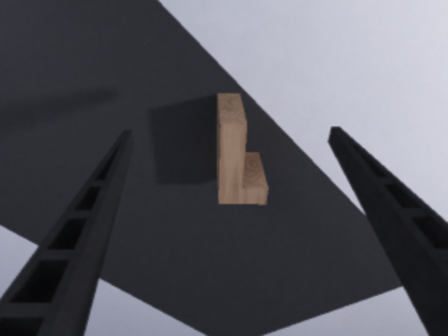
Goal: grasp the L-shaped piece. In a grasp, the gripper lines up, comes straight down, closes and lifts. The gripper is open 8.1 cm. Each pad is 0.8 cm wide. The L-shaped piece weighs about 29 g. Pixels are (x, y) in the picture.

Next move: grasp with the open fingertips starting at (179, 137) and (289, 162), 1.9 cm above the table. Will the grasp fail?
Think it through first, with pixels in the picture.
Way in: clear.
The fingers overlap it by 1.6 cm from their tips.
Width at the pads: 1.8 cm
Once gripped, the pads press on it head-on.
Weight: about 29 g
Center of mass: (233, 154), 0.8 cm horizontally from the middle of where it's gripped
The pads can hold that.
Answer: No
